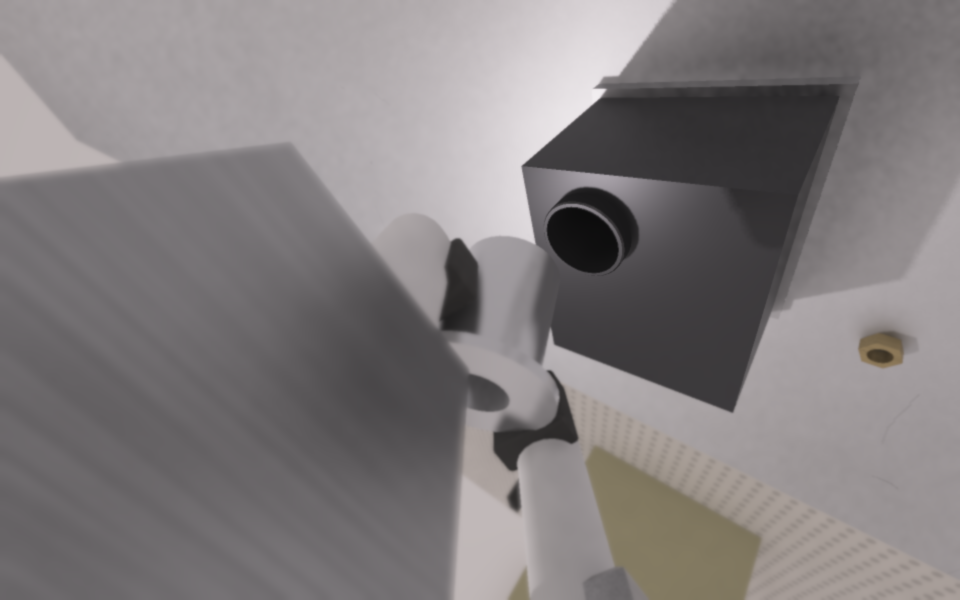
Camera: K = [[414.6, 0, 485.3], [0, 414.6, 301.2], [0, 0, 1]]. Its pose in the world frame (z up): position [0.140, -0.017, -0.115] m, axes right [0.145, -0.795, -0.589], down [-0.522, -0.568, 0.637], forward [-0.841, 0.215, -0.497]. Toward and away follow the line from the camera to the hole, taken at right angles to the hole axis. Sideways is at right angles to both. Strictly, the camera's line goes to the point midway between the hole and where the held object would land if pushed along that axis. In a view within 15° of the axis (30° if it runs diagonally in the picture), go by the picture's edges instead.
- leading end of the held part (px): (510, 274)
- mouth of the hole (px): (581, 241)
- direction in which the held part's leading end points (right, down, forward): [0.26, -0.73, 0.63]
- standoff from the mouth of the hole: 28.6 mm
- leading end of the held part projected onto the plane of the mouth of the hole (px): (577, 202)
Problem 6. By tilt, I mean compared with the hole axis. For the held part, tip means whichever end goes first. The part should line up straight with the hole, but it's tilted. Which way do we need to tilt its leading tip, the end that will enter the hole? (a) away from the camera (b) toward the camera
b
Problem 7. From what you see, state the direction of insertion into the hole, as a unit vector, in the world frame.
[0.00, 0.00, -1.00]
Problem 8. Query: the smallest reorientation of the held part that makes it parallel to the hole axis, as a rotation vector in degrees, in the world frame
[-20, -6, 0]
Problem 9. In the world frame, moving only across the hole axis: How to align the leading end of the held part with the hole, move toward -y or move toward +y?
-y
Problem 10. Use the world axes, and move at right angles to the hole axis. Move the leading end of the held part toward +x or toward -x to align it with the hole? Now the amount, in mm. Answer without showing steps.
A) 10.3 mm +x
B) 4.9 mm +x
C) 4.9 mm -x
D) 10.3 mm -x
D
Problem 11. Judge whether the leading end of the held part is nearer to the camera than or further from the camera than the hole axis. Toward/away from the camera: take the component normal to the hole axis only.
nearer
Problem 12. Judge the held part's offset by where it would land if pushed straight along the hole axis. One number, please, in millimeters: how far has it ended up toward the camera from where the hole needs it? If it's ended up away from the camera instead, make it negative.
+9.1 mm
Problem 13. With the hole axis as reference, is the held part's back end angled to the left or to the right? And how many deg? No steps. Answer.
right, 18.6°
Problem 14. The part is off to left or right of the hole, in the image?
Left
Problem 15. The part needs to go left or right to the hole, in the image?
Right
